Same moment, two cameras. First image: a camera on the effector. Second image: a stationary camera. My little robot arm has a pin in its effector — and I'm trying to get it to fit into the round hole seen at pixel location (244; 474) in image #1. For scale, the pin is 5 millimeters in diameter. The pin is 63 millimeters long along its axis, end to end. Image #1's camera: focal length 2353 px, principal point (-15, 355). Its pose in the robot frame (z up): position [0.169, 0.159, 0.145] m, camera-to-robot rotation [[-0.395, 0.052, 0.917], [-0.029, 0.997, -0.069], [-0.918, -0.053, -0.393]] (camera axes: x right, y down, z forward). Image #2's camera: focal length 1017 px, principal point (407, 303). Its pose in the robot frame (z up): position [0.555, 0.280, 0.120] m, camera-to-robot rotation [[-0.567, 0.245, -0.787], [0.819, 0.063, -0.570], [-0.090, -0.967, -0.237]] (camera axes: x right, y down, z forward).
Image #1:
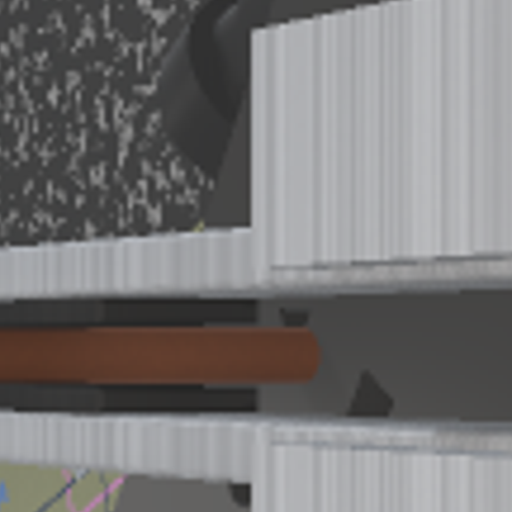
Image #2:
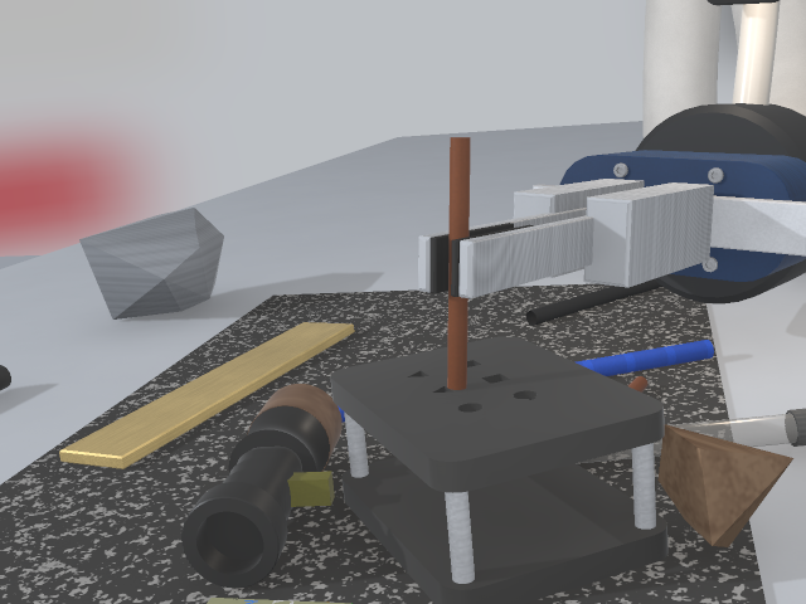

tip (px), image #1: (303, 355)
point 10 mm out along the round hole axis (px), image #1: (148, 470)
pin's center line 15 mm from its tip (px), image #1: (160, 355)
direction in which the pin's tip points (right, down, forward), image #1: [0.88, 0.00, 0.47]
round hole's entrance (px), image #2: (470, 407)
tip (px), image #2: (457, 387)
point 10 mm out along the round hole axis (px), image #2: (467, 367)
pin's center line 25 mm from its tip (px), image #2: (458, 290)
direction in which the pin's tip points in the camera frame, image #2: [0.00, 0.98, 0.21]
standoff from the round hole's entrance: 0.4 mm
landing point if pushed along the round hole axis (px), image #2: (457, 388)
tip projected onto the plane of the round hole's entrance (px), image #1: (307, 355)
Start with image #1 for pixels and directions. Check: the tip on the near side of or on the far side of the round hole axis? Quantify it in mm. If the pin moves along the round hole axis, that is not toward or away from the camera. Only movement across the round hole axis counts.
10.3 mm to the near side
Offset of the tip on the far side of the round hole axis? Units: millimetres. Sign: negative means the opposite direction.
-10.3
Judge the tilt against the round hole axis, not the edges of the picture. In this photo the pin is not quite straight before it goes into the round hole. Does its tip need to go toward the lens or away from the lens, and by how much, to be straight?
Toward the lens, 5°
